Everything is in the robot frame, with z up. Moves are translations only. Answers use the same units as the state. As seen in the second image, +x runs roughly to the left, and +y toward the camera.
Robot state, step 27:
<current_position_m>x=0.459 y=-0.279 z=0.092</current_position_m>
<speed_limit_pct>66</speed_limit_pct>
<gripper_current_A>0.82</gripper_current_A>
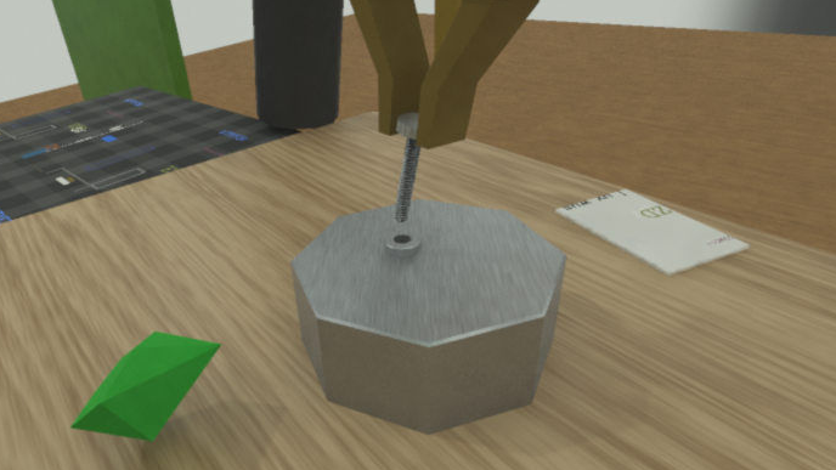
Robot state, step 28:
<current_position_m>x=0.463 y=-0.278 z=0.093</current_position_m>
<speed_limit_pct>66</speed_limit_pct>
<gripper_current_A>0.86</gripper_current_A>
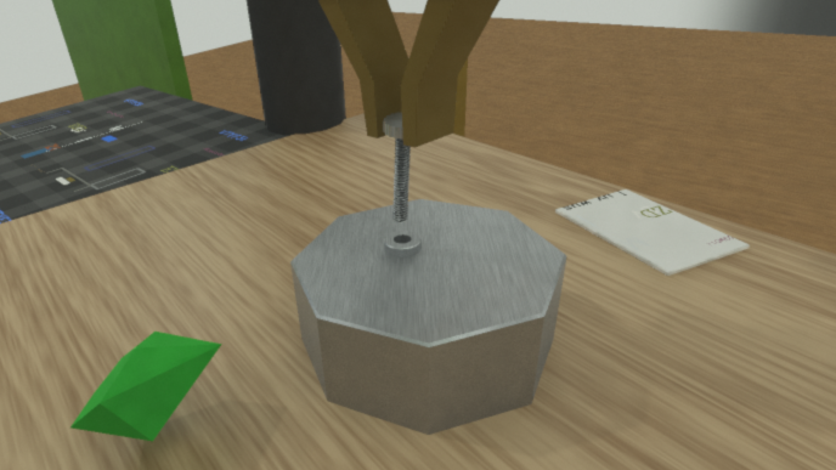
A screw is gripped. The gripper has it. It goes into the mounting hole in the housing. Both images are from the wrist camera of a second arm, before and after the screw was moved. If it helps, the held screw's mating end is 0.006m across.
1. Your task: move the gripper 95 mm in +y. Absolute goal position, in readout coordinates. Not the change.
x=0.463 y=-0.183 z=0.093
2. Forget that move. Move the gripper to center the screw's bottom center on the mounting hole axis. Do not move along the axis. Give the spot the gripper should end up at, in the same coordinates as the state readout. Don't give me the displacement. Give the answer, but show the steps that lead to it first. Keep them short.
Now at x=0.463 y=-0.278 z=0.093
Move by x=-0.001 y=-0.001 z=0.000
x: 0.463 - 0.001 = 0.462
y: -0.278 - 0.001 = -0.279
z: 0.093 + 0.000 = 0.093
=> x=0.462 y=-0.279 z=0.093
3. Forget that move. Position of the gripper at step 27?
x=0.459 y=-0.279 z=0.092
